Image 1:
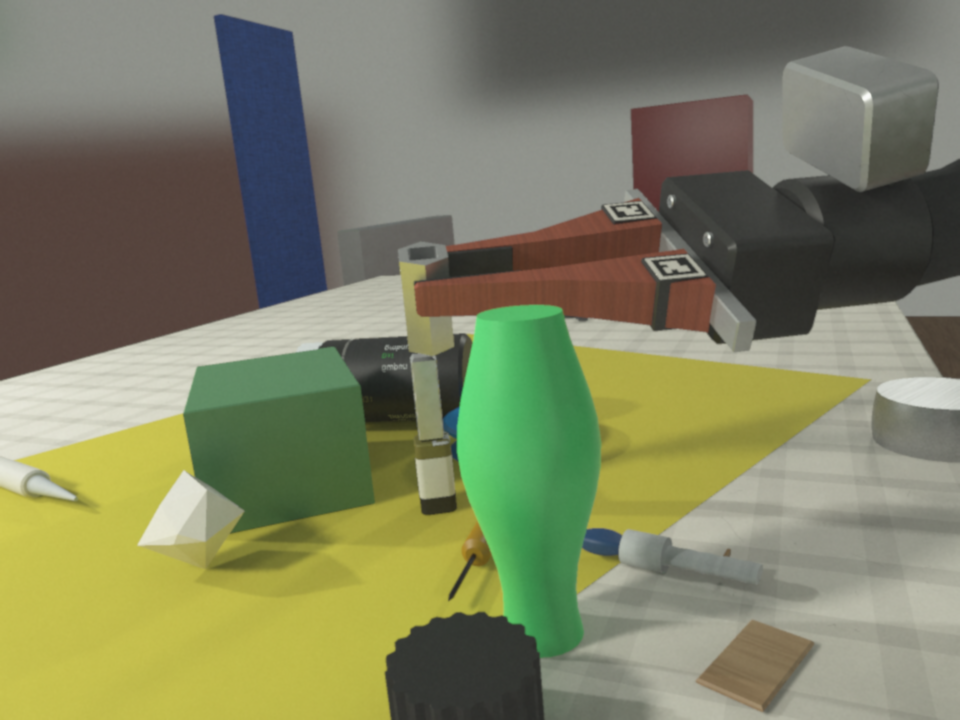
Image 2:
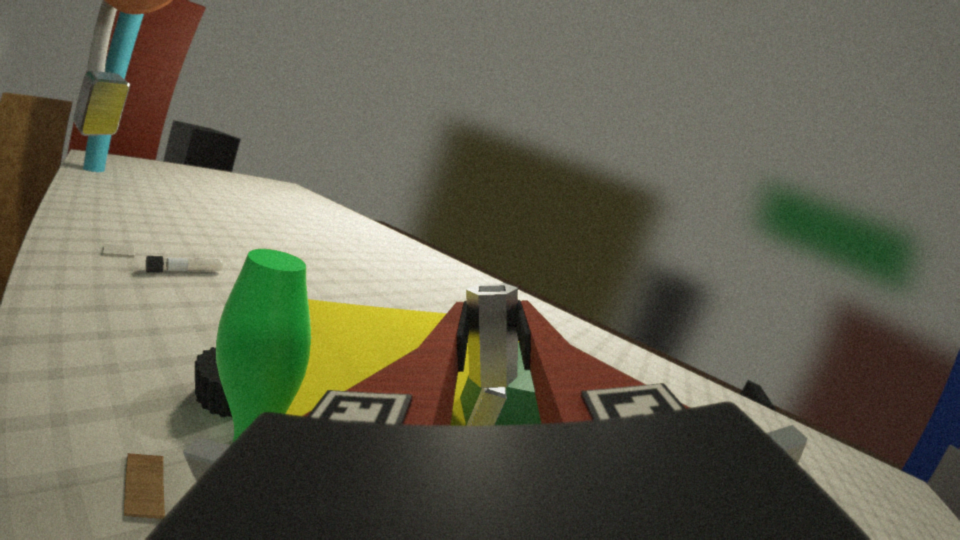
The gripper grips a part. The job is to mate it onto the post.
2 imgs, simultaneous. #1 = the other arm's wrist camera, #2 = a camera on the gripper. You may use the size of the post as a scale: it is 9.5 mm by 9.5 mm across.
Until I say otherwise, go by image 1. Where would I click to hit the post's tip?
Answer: (422, 355)

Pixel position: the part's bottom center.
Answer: (430, 342)

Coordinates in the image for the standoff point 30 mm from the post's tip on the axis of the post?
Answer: (414, 275)

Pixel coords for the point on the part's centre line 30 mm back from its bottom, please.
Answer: (424, 269)

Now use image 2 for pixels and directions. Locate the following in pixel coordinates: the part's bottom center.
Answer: (493, 378)

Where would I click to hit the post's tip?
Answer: (496, 387)

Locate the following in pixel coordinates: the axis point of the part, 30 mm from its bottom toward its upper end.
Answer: (492, 305)

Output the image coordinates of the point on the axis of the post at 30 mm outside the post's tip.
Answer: (523, 322)

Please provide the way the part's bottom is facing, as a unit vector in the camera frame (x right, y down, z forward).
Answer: [0.02, 0.98, 0.19]

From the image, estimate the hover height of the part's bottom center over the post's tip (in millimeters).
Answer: 5 mm

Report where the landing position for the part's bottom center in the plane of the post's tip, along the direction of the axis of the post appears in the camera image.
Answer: (488, 388)

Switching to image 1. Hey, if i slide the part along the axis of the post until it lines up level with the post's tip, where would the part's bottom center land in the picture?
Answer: (431, 356)

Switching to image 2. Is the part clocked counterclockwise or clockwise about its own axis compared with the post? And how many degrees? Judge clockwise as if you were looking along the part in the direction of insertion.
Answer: 0 degrees

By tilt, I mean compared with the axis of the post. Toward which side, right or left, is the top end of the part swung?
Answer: left

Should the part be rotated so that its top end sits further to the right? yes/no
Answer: yes

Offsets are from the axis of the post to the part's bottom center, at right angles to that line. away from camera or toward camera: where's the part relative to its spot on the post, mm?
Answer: toward camera, 4 mm

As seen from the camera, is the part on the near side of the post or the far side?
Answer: near
